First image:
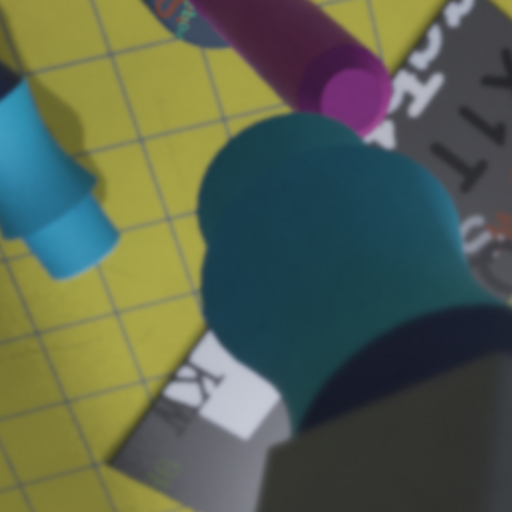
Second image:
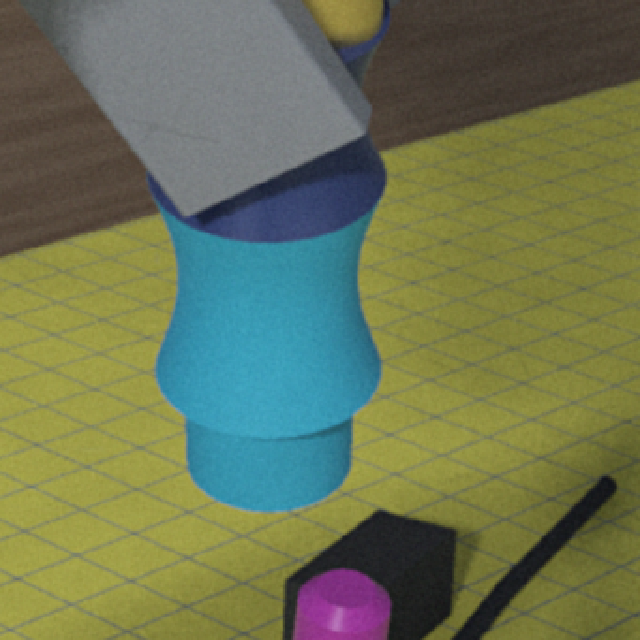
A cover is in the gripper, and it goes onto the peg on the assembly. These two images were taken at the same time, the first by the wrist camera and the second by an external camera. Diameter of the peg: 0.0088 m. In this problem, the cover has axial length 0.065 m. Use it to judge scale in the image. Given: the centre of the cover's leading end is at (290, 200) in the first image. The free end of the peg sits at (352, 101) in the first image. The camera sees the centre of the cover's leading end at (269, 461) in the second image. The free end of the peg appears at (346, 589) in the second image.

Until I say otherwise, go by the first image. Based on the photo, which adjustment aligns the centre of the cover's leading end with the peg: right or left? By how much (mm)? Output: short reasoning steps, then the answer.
Leading end at (290, 200), peg at (352, 101)
Gap along the axis ≈ 10.1 mm
Pushed straight on, it lands at (251, 154)
Its miss has a component of 106.2 px left
Scale that way ≈ 11.23 px/mm
Offset = 106.2 / 11.23 = 9.5 mm
Answer: 9.5 mm right
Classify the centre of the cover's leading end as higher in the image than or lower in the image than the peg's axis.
lower
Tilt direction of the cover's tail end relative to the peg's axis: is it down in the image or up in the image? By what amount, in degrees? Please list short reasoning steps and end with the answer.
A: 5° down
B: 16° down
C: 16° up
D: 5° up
Leading end at (290, 200)
20 mm back along its center line: (378, 338)
If it were straight, that would be at (384, 313)
The difference has a component of 23.7 px down in the image
At about 12.4 px/mm, that's 23.7 / 12.4 = 1.9 mm
Its tail end leans asin(1.9 / 20) = 5° that way, so its leading end points up in the image
Answer: A
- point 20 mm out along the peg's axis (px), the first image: (446, 190)
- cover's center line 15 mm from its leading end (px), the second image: (268, 331)
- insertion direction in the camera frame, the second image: [-0.15, 0.79, 0.59]
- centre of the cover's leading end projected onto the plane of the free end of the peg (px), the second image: (260, 545)
